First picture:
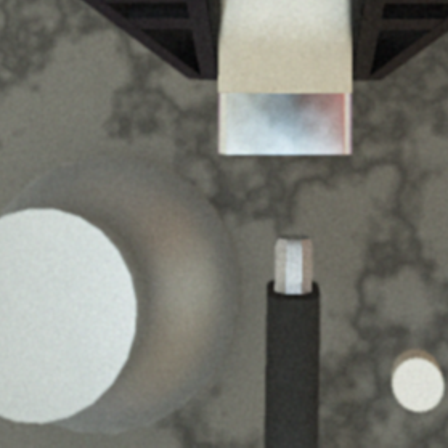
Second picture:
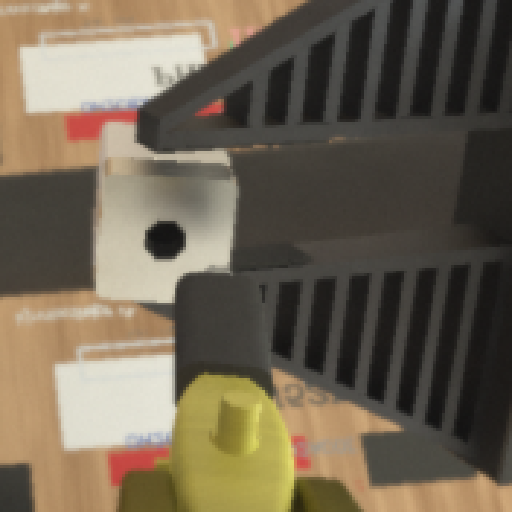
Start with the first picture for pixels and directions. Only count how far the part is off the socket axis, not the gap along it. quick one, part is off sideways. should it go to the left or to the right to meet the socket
to the left
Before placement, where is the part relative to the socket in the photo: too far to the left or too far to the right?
It's too far to the right.
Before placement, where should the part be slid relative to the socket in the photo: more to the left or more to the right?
It should be slid more to the left.
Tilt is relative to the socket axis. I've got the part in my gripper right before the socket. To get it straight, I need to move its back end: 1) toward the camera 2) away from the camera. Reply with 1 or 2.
1
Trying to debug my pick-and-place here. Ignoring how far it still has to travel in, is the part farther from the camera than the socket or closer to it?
Closer
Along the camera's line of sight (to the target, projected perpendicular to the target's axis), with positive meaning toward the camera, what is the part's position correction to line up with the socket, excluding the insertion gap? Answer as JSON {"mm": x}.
{"mm": -6}
